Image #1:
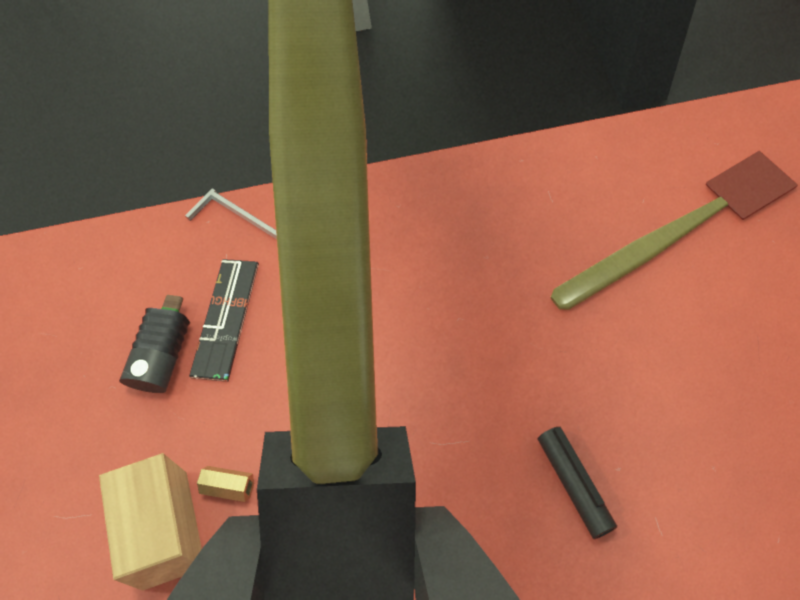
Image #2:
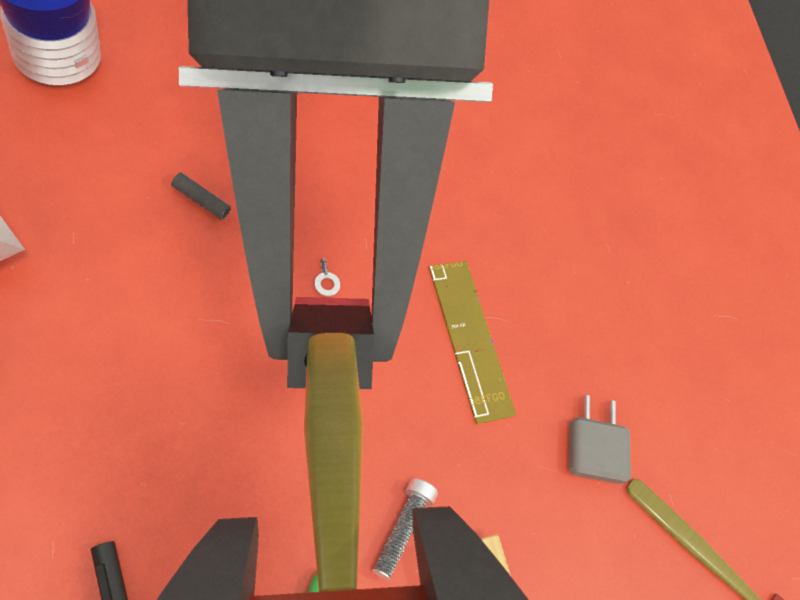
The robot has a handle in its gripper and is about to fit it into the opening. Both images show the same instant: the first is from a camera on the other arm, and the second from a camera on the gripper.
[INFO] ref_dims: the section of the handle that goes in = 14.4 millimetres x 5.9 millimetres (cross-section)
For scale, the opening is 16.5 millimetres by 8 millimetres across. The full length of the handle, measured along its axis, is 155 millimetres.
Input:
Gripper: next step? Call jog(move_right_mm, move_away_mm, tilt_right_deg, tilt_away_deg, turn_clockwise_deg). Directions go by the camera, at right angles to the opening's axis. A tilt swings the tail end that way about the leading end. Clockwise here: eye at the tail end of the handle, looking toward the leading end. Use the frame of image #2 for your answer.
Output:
jog(0.0, 7.9, -1, -5, 3)
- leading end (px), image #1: (336, 476)
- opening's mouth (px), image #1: (336, 455)
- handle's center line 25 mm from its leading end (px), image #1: (329, 338)
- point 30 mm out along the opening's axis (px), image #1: (332, 301)
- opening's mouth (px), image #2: (330, 361)
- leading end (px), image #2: (331, 338)
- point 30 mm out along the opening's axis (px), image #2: (329, 395)
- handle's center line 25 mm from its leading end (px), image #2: (332, 372)
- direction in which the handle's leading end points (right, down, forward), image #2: [-0.09, -0.33, 0.94]
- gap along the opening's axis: 0.9 mm
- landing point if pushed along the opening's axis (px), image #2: (331, 337)
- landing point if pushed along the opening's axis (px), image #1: (336, 481)

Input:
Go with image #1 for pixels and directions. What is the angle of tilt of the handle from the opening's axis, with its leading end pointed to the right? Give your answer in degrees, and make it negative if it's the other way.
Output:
+1
